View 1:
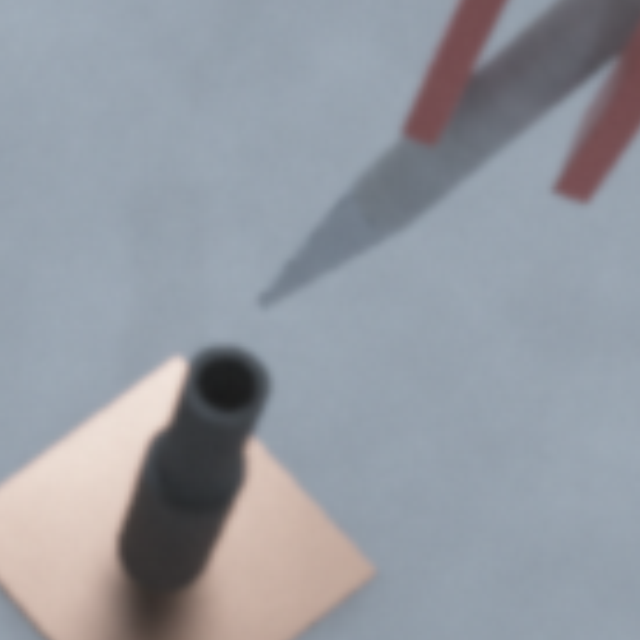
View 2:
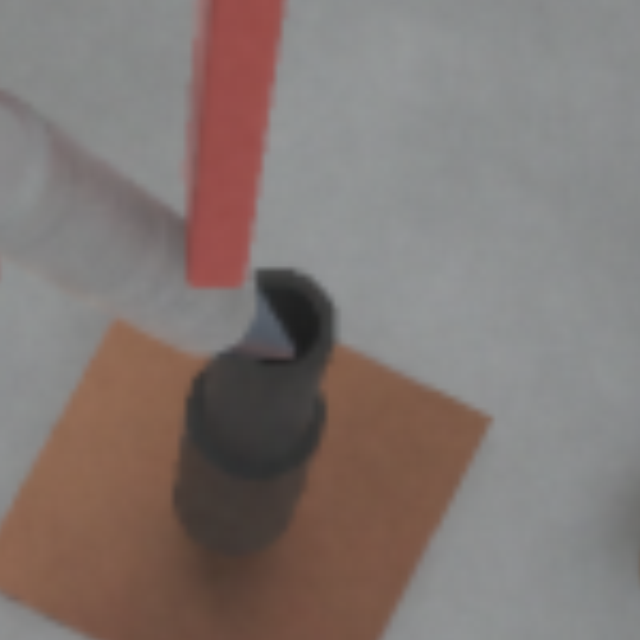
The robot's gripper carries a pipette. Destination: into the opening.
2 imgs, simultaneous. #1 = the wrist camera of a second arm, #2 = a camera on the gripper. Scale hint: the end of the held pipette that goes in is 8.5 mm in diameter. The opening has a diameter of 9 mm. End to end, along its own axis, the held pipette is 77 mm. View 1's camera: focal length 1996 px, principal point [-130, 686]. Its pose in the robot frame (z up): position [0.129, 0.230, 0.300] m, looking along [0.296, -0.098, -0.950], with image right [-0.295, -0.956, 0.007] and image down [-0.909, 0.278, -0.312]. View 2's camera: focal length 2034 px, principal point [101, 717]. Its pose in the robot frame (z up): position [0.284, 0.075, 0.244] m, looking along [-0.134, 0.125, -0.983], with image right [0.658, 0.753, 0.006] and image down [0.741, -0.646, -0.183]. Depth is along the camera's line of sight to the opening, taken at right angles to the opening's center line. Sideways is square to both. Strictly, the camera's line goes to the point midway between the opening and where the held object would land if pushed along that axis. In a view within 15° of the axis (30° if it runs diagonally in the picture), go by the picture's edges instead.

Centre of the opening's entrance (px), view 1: [226, 384]
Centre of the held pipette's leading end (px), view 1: [262, 303]
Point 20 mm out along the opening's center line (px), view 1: [253, 315]
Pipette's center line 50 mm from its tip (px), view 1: [506, 96]
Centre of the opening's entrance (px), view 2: [277, 324]
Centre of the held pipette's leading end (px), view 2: [286, 351]
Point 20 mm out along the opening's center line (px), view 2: [296, 244]
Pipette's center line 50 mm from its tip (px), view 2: [116, 247]
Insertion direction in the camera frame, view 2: [-0.01, 0.18, 0.98]
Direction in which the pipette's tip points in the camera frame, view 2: [0.34, -0.01, 0.94]
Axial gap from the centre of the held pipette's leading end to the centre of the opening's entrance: 11.4 mm
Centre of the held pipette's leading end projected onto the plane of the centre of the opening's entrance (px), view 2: [275, 391]
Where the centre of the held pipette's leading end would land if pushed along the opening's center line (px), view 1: [246, 343]
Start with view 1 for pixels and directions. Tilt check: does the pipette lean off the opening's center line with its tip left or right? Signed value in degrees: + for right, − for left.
-20
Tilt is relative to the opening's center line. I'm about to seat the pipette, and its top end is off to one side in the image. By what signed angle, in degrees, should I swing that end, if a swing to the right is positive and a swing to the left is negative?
-20°
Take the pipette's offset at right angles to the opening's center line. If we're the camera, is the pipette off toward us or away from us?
away from us
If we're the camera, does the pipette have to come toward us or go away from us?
toward us
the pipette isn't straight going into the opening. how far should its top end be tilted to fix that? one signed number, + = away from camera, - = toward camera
-11°
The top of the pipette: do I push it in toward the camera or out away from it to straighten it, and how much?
In toward the camera, 11 degrees
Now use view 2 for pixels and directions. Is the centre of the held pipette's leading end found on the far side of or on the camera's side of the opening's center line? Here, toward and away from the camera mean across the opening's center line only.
Camera's side
